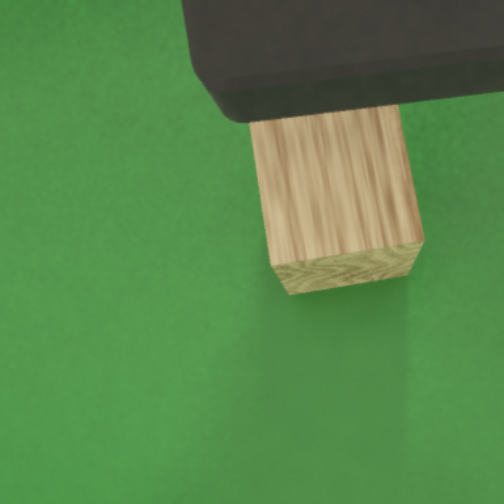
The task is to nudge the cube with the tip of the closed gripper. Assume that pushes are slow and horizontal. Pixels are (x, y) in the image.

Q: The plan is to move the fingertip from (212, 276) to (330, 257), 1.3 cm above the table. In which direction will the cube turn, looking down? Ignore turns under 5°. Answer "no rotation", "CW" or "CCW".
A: CCW
